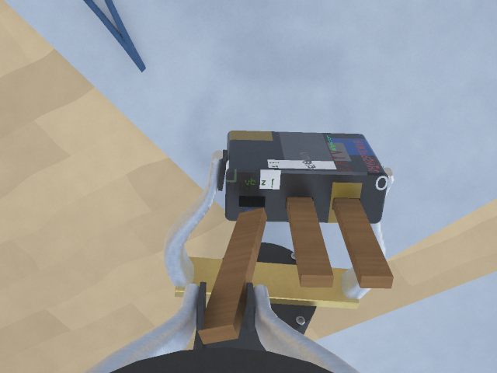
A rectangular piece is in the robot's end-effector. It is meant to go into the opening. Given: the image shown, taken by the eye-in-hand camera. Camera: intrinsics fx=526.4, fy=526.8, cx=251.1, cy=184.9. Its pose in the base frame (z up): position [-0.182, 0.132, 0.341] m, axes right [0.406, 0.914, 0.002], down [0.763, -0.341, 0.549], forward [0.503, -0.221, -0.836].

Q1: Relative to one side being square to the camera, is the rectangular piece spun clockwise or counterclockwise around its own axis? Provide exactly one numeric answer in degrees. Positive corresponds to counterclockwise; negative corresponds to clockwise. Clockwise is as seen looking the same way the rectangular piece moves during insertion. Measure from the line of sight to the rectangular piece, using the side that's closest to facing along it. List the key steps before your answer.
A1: Across its tip, its midline runs from (240,218) to (265,212)
Square to the camera, that would run from (240,211) to (265,219)
So it's rolled about 33° counterclockwise
Answer: 33

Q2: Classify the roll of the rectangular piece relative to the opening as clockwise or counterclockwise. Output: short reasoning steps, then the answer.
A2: Across its tip, its midline runs from (240,218) to (265,212)
Matched to the opening, that would run from (240,214) to (266,217)
So it's rolled about 21° counterclockwise
Answer: Counterclockwise

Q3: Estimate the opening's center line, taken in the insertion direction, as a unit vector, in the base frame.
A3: [0.09, -0.07, -0.99]

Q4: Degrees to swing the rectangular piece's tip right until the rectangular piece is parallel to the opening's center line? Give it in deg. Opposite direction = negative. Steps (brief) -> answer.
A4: Tip at (253,215)
50 mm back along its center line: (230,291)
If it were straight, that would be at (258,299)
The difference has a component of 27.2 px left
At about 3.33 px/mm, that's 27.2 / 3.33 = 8.2 mm
Its rear end leans asin(8.2 / 50) = 9° that way, so its tip points right
Answer: -9

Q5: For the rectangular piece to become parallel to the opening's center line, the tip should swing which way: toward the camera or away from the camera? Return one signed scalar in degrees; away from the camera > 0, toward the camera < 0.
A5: -3

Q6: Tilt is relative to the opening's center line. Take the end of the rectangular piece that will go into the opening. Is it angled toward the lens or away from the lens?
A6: Away from the lens

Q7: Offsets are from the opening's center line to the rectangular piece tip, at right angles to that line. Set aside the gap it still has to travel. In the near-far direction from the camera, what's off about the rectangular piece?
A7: It's too far from the camera.

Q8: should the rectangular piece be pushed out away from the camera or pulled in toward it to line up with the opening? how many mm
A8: pulled in toward the camera, 1.7 mm

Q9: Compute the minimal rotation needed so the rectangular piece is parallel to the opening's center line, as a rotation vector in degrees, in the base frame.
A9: [-8, 6, -1]

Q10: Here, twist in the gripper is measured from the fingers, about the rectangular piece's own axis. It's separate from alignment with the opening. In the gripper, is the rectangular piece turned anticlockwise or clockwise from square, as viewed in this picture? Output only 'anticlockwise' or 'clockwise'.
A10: anticlockwise

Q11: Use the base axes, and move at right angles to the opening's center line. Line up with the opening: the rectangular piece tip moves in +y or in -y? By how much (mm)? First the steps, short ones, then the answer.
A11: Move right ≈ -0.1 mm, along [0.36, 0.93, -0.03]
Move away from the camera ≈ -1.7 mm, along [0.93, -0.35, 0.11]
y: -0.1 × 0.93 + -1.7 × -0.35 = 0.5 mm
Answer: 0.5 mm +y

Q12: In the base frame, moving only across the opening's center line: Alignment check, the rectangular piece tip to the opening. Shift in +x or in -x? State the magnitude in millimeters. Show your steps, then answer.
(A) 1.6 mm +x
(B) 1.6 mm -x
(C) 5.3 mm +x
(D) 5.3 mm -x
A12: Move right ≈ -0.1 mm, along [0.36, 0.93, -0.03]
Move away from the camera ≈ -1.7 mm, along [0.93, -0.35, 0.11]
x: -0.1 × 0.36 + -1.7 × 0.93 = -1.6 mm
Answer: B

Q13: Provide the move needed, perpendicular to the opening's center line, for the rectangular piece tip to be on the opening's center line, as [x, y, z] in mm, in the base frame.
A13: [-1.7, 0.5, -0.2]
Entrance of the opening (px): (252,202)
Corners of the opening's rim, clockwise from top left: (239,196), (265,196), (264,207), (238,207)
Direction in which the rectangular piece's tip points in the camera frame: [0.14, -0.40, 0.90]

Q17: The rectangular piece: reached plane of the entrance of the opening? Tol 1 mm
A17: No
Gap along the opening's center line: 7.8 mm
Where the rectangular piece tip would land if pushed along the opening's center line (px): (252,205)
